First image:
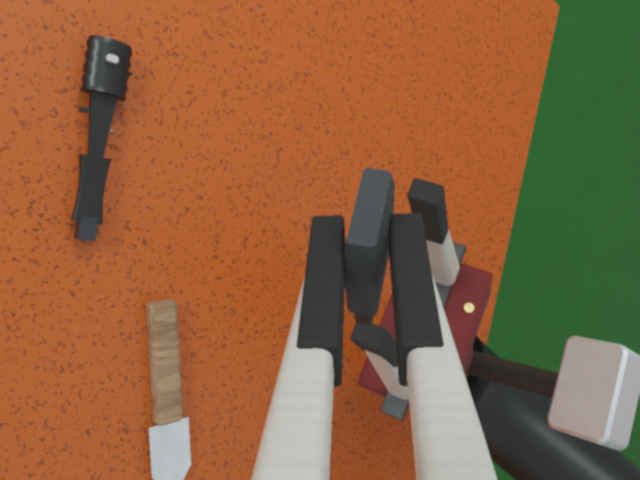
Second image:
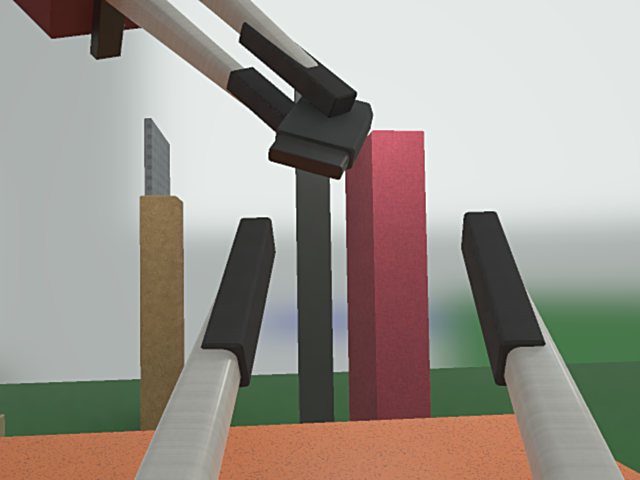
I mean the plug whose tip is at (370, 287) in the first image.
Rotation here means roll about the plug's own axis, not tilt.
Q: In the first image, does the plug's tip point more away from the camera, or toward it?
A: away
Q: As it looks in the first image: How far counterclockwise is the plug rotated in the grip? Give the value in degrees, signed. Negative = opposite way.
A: -12.0
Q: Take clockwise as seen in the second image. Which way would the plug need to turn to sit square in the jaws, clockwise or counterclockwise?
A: clockwise
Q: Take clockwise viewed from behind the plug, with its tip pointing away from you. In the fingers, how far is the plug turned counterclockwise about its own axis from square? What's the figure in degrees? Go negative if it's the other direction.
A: -12.0
